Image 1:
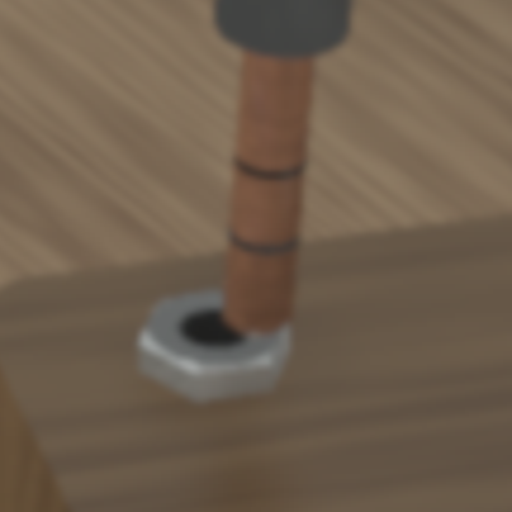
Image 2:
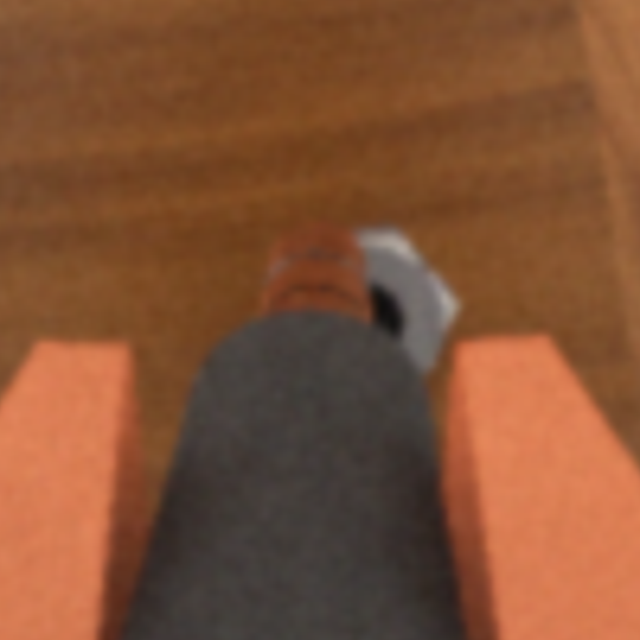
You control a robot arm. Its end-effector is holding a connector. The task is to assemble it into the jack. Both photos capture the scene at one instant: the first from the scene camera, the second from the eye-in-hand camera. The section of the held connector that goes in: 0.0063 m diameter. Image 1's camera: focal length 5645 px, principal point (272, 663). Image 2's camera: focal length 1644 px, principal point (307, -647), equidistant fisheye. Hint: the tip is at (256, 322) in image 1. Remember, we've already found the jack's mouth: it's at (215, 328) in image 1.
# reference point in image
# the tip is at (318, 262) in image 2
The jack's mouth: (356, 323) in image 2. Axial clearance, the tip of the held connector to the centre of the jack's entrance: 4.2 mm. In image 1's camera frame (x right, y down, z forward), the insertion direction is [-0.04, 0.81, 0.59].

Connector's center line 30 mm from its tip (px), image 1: (281, 24)
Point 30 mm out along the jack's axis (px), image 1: (226, 35)
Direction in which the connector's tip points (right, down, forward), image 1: [-0.07, 0.81, 0.58]
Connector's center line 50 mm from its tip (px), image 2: (298, 591)
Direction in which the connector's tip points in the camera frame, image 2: [0.02, 0.29, 0.96]
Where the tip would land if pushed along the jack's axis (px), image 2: (317, 246)
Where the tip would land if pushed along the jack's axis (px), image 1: (255, 363)
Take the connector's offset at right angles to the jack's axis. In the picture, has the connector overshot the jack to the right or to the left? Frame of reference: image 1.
It has overshot to the right.
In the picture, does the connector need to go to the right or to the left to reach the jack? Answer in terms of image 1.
It needs to go to the left.
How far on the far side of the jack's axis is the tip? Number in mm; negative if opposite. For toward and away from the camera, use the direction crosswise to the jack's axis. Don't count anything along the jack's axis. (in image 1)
-5.3
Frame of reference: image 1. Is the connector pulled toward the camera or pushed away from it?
pulled
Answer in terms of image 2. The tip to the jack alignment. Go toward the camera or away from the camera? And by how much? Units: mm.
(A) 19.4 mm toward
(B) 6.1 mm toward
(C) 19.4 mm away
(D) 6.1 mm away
D
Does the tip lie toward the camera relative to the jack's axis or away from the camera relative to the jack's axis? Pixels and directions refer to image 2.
Toward
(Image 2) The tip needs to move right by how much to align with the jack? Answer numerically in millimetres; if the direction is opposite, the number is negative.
+2.1
